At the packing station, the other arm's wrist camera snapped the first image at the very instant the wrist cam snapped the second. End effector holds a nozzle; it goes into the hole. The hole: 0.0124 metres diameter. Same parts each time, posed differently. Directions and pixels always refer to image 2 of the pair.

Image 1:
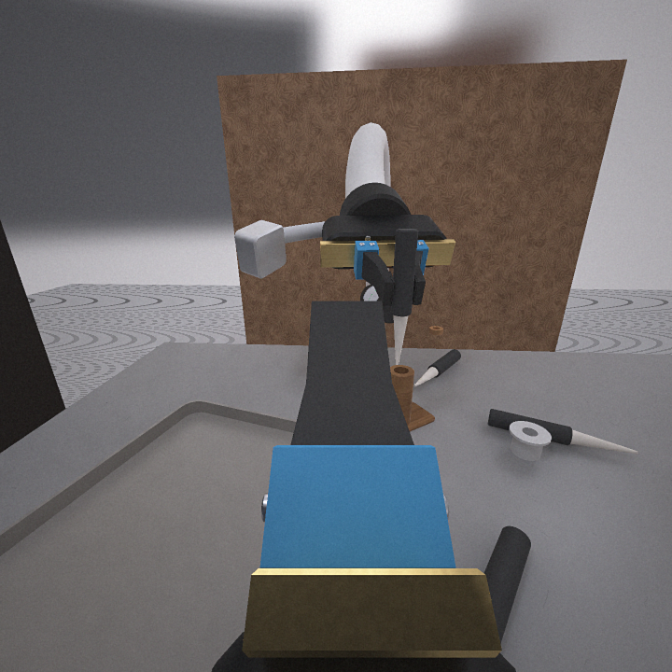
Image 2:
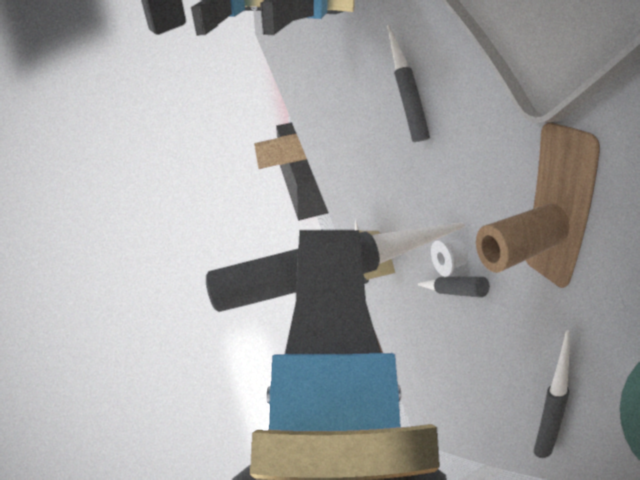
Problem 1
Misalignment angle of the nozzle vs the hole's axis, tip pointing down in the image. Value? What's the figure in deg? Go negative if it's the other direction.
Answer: +1
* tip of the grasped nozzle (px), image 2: [462, 224]
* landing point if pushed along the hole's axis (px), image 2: [482, 218]
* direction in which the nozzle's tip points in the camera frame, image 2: [0.96, -0.24, 0.17]

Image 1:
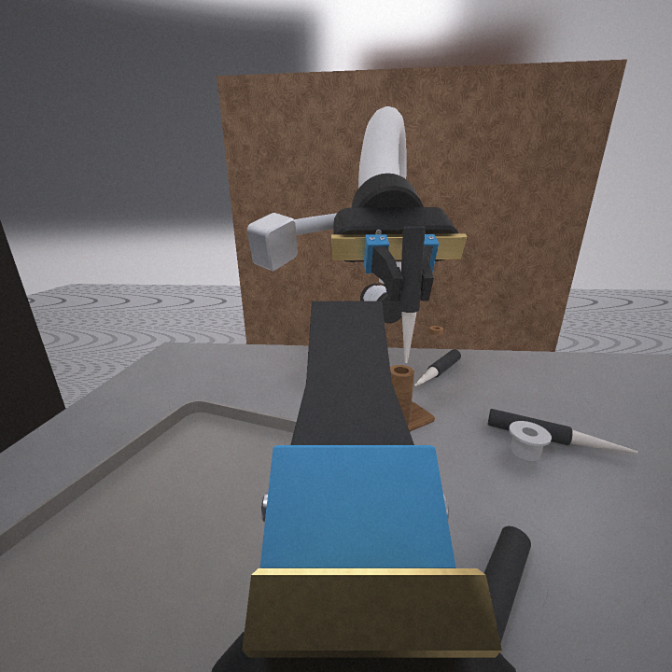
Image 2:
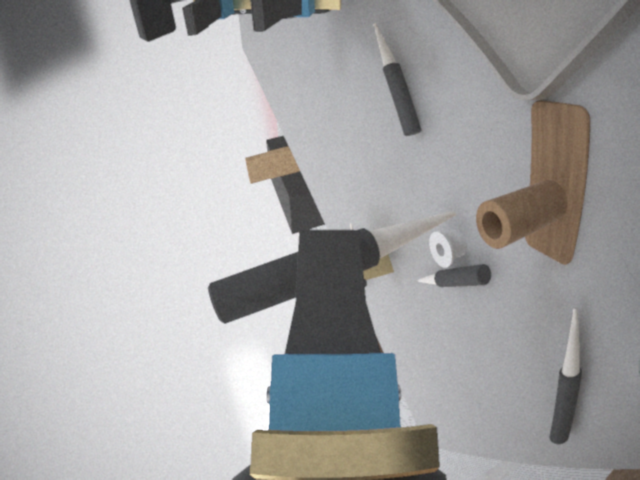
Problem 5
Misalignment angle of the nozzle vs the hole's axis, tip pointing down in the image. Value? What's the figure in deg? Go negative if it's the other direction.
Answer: -3
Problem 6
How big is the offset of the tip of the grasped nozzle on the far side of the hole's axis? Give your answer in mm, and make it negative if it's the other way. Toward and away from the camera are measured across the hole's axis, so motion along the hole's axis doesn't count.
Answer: +6.1
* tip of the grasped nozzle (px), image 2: [454, 213]
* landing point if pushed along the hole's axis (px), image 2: [475, 206]
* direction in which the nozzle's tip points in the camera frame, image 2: [0.91, -0.33, 0.24]

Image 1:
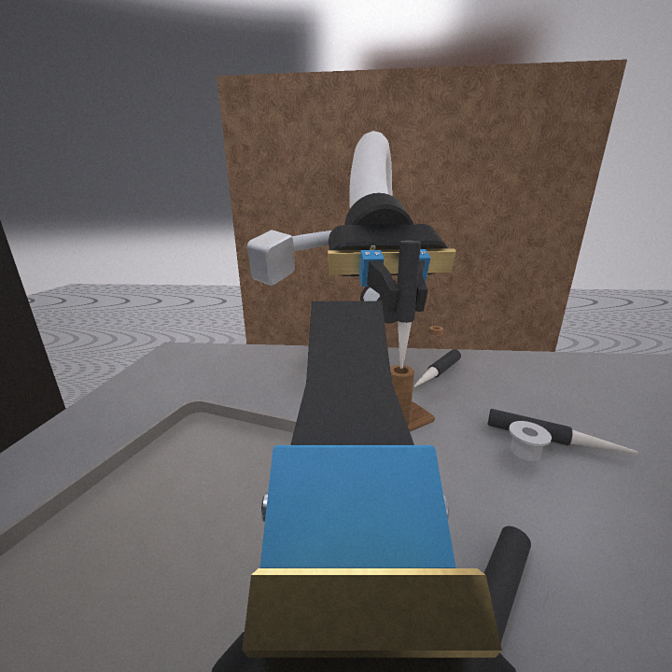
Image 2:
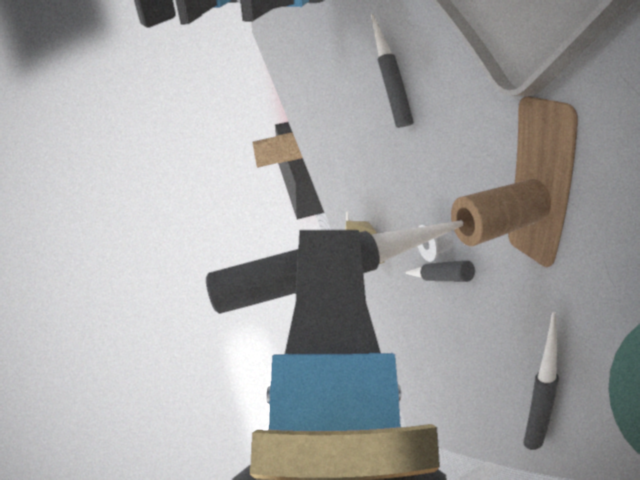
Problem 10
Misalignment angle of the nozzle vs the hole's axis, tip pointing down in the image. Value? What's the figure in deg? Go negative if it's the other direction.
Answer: 0
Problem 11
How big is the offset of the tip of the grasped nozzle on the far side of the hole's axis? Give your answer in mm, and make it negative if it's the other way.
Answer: 0.0
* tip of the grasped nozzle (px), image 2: [461, 223]
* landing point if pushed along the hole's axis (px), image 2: [465, 221]
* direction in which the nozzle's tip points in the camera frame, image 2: [0.95, -0.25, 0.18]

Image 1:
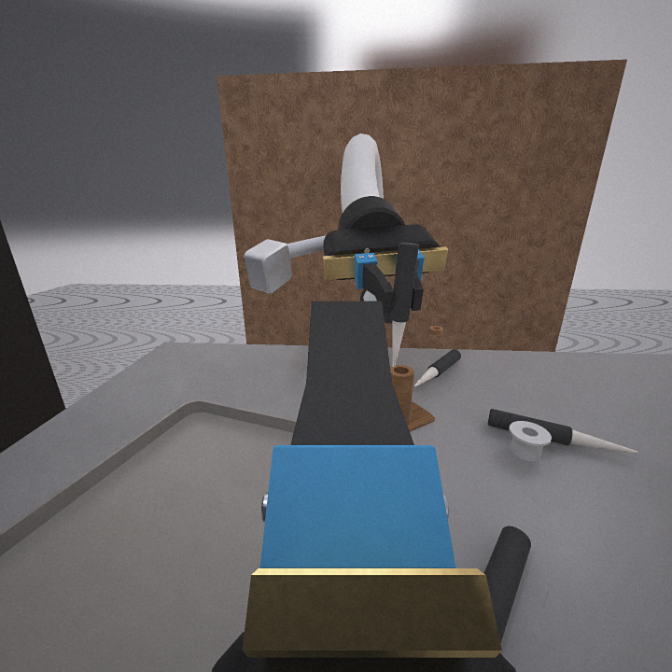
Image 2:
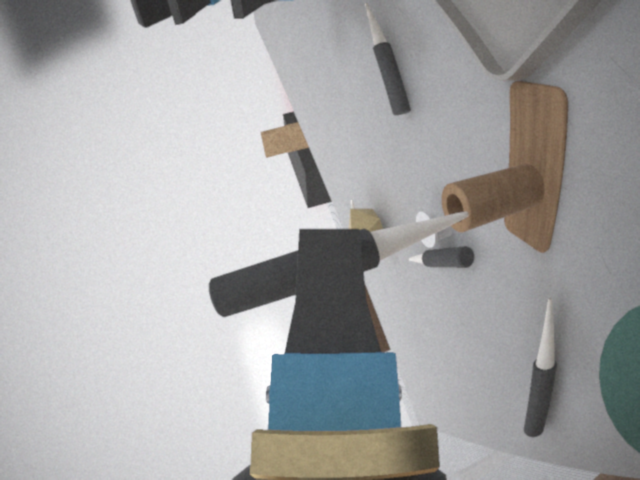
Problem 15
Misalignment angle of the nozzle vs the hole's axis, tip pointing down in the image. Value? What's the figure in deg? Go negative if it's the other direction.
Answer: -1
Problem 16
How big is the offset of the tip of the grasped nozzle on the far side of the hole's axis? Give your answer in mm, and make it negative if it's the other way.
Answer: -7.7
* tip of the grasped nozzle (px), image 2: [466, 214]
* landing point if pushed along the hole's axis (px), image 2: [467, 213]
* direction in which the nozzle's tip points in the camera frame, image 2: [0.95, -0.31, 0.09]

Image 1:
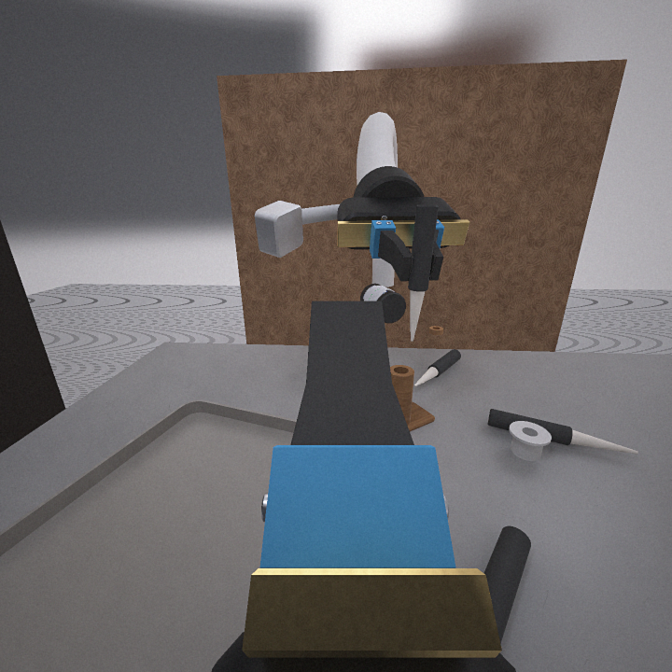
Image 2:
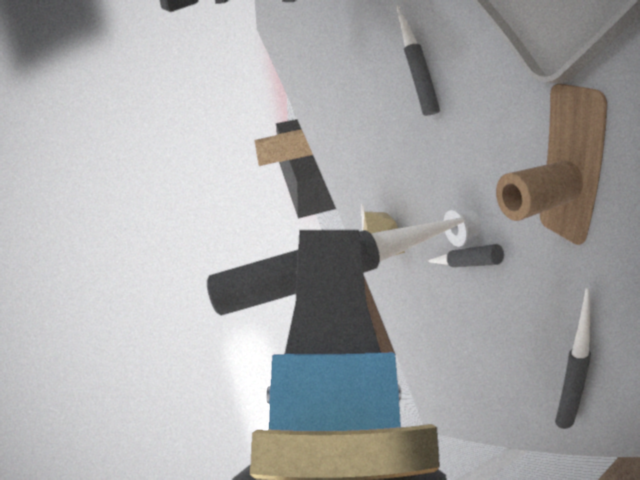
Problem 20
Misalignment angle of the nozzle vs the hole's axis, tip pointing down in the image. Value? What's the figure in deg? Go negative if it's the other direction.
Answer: -1
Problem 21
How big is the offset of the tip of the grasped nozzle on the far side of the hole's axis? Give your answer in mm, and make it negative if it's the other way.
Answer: +6.0
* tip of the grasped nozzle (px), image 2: [462, 219]
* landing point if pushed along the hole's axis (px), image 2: [505, 206]
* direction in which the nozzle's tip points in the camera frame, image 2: [0.95, -0.28, 0.16]

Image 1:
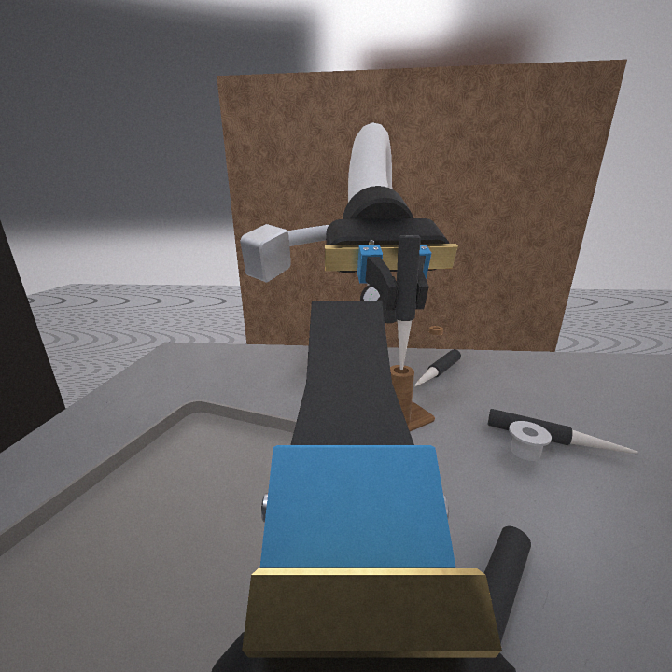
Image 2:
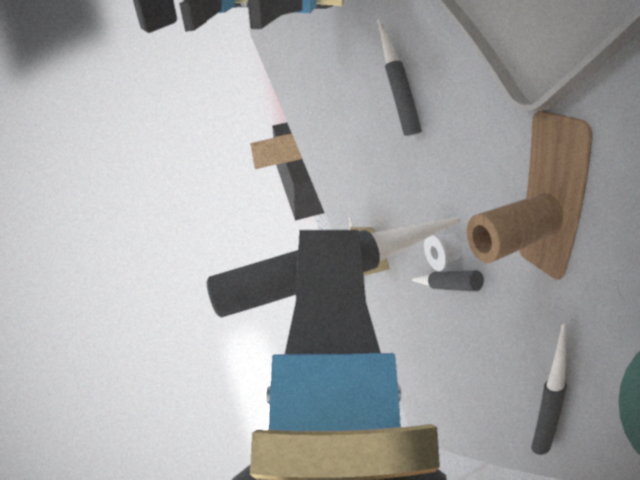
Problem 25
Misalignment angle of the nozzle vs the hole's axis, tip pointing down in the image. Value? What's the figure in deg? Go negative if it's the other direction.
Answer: -1
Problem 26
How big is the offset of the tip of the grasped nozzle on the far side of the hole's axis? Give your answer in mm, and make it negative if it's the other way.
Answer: +2.4
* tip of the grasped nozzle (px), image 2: [458, 219]
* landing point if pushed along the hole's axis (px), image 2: [470, 215]
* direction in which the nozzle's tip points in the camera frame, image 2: [0.94, -0.28, 0.20]
